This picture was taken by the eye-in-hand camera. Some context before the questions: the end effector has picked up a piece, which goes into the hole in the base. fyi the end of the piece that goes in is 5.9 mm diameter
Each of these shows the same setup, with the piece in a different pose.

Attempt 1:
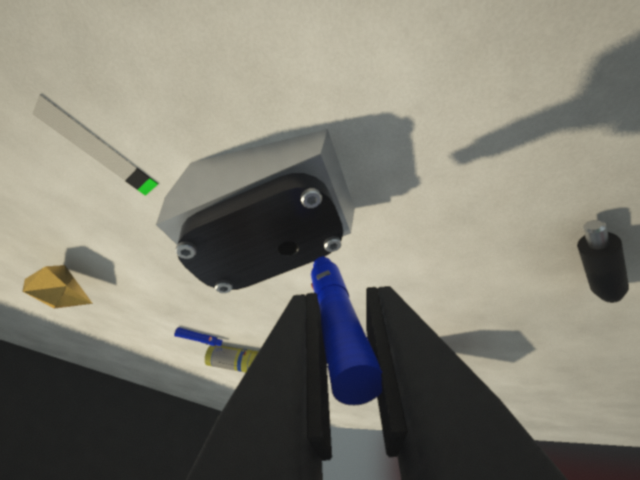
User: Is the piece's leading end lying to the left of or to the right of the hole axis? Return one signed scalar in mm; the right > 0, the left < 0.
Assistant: 9.6
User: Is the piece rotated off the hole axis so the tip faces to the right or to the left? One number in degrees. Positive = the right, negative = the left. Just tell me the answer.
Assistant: 1
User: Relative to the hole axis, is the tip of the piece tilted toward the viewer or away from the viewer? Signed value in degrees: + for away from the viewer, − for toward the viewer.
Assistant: 21
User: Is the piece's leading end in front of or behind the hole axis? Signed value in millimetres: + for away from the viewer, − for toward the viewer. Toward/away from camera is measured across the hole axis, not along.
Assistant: -2.5
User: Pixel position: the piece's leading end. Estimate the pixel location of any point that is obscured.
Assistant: [322, 265]
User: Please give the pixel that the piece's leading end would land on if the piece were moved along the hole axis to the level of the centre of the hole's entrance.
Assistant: [315, 237]

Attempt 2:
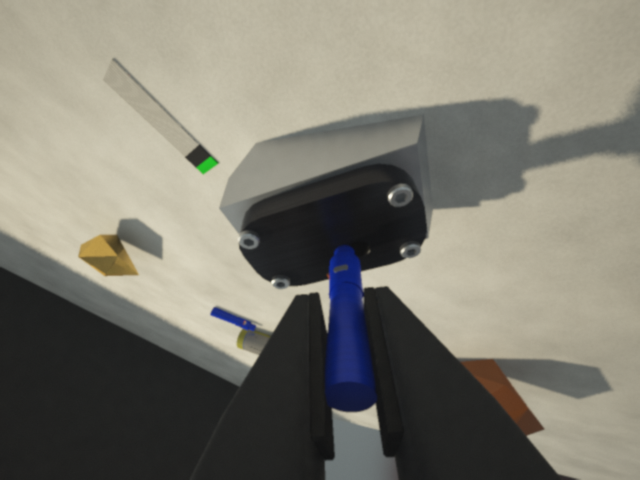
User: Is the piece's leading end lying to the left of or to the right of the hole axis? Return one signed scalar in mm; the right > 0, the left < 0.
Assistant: -4.2
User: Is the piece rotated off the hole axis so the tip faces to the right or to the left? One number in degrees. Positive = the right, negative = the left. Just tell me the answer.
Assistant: 3
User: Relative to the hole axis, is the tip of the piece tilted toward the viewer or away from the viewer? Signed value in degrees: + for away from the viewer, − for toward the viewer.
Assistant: 15
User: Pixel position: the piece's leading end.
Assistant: [344, 253]
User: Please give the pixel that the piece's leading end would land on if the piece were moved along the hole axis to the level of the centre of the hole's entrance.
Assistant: [344, 251]

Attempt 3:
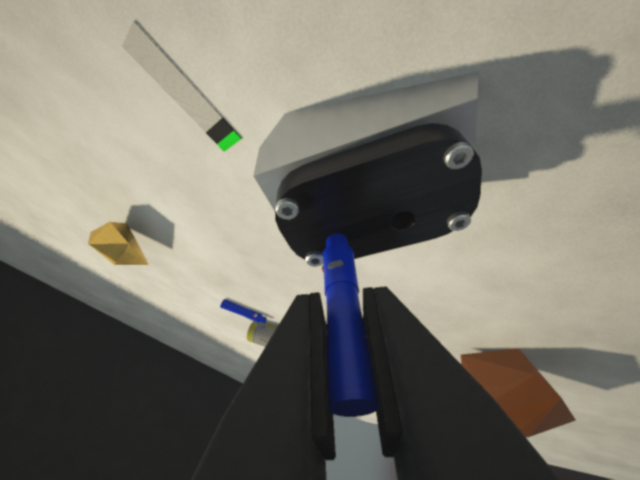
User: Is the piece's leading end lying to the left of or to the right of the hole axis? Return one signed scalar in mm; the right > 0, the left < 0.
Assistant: -18.8
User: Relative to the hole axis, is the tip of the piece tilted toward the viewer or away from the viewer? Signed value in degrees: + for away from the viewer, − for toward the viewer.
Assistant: 3
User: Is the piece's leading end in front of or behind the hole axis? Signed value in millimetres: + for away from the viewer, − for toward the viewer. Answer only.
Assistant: 0.6
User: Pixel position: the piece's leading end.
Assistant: [336, 240]
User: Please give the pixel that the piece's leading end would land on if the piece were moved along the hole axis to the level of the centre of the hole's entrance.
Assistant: [336, 238]

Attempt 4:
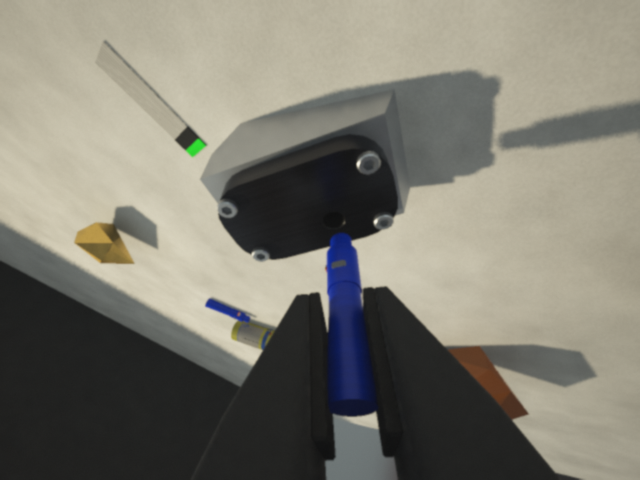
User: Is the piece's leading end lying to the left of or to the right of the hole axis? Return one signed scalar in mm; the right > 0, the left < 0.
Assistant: 1.5
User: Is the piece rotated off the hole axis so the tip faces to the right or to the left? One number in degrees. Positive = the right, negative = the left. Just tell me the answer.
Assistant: 2
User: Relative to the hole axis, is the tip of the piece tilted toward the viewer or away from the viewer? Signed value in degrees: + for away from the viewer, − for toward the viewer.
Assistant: 2
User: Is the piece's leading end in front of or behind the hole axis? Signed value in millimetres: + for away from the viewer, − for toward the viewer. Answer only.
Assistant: 0.0
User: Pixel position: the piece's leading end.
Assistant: [341, 240]
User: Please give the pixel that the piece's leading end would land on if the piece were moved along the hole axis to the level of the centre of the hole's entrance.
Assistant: [338, 220]

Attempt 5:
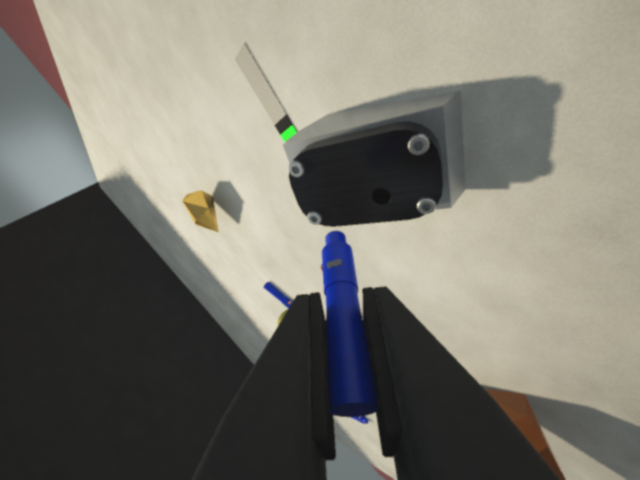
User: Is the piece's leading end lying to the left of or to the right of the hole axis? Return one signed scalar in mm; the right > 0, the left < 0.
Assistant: -8.6
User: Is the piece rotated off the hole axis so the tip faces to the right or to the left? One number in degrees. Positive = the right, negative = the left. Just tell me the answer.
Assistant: -21
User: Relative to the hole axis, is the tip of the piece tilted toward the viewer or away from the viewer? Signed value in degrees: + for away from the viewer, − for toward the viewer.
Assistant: -2
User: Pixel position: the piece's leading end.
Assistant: [335, 237]
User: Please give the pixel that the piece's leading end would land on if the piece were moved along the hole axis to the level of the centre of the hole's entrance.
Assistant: [357, 190]

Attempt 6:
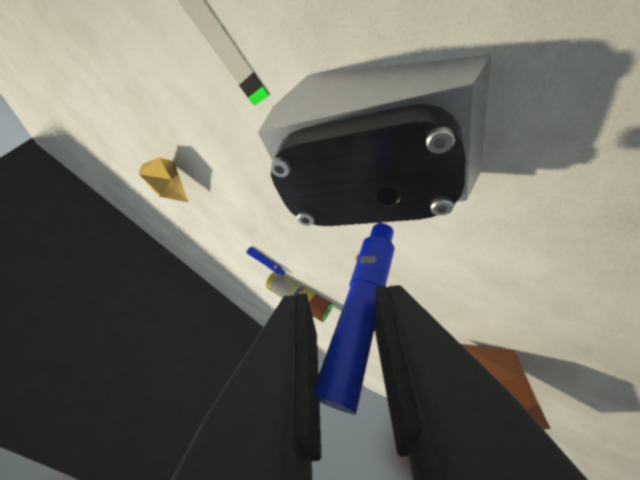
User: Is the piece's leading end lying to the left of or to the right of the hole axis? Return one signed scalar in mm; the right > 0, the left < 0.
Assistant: -0.3
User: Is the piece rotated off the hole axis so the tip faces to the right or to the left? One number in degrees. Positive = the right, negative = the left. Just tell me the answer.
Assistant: 8
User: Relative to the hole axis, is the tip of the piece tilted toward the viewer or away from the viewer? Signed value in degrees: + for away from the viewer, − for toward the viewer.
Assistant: -2
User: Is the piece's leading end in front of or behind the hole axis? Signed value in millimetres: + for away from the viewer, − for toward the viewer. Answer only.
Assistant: 1.2
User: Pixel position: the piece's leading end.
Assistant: [383, 230]
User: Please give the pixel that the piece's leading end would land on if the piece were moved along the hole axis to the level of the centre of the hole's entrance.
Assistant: [385, 200]

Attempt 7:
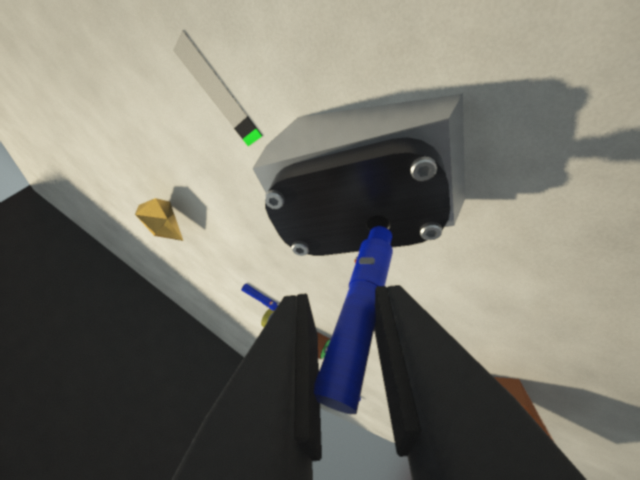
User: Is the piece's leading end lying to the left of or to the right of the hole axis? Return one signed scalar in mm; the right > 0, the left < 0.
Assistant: 0.9
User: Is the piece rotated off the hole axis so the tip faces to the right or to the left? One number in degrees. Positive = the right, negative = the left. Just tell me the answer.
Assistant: 10
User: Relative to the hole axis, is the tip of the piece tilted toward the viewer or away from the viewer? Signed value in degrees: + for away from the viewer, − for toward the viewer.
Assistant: -5
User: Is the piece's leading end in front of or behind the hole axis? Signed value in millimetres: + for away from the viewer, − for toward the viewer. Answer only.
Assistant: -3.3
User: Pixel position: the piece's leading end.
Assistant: [381, 233]
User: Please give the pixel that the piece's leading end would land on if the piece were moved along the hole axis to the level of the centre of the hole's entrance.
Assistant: [381, 215]

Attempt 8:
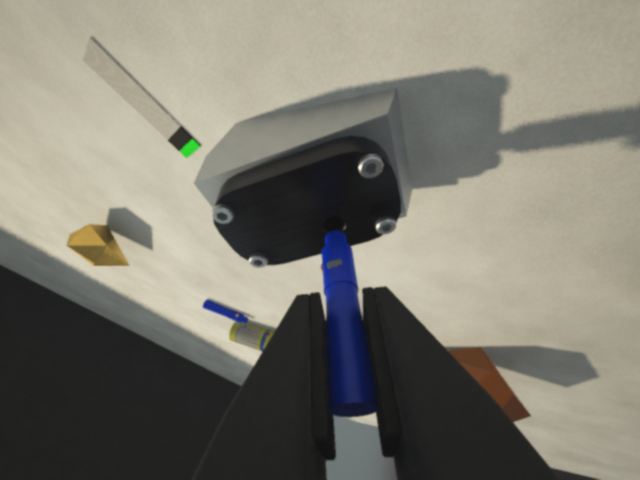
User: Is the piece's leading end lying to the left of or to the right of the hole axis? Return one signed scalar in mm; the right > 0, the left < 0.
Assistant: 0.0
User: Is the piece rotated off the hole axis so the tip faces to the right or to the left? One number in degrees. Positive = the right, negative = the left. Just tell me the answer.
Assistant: 0
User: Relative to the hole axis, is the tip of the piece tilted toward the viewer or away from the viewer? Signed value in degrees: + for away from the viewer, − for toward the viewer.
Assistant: 0
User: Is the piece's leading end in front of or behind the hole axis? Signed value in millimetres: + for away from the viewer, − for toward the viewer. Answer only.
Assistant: 0.0
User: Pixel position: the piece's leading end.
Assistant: [335, 237]
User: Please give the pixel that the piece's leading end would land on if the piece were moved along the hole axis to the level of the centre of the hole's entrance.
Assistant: [334, 225]
